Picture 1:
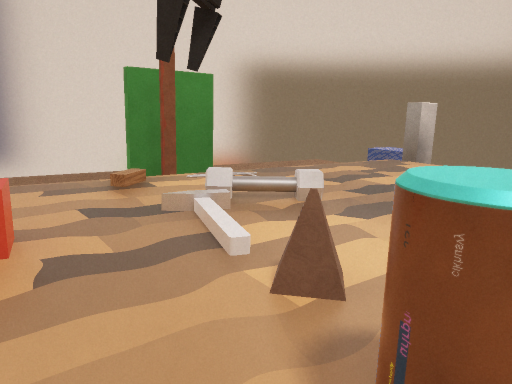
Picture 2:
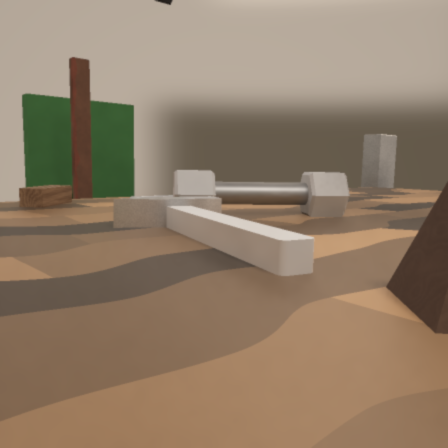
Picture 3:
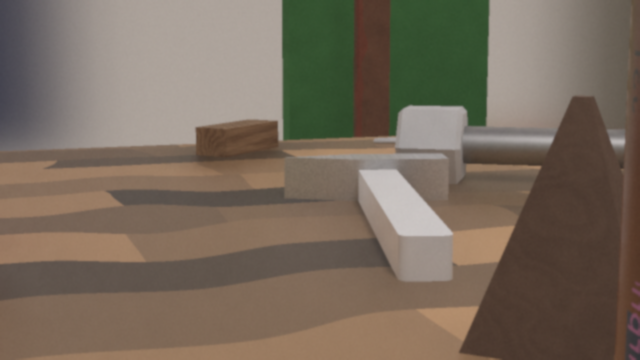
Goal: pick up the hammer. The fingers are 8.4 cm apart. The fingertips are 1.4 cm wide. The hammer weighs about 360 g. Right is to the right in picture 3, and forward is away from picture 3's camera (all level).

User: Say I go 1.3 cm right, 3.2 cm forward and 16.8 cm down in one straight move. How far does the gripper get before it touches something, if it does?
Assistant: All the way
